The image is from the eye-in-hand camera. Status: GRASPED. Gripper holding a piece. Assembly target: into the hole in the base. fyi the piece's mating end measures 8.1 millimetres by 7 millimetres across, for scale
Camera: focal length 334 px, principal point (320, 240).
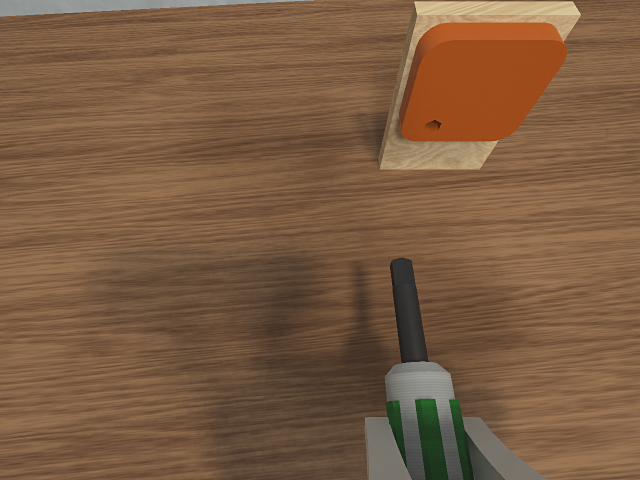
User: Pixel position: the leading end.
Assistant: (400, 261)
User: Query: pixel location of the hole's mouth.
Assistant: (432, 126)
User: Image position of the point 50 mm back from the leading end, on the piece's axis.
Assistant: (423, 420)
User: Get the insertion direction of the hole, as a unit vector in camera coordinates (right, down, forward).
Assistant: [0.00, -0.89, 0.46]
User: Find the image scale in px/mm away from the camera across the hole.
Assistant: 1.5
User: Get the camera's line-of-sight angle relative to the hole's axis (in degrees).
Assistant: 47°
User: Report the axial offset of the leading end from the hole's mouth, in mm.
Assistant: 74.0 mm
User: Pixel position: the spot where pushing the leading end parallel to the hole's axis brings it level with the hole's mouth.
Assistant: (382, 113)
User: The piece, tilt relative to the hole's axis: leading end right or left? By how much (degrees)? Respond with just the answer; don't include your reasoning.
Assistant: Left, 1°
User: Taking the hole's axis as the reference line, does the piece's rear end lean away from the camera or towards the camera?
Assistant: Towards
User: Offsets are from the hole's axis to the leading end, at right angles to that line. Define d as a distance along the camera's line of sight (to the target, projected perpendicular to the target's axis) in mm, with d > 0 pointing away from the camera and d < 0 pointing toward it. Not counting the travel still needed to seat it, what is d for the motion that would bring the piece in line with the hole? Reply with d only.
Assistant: 16.3
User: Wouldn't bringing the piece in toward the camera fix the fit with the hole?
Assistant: No
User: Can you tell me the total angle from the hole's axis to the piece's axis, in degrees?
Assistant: 2°
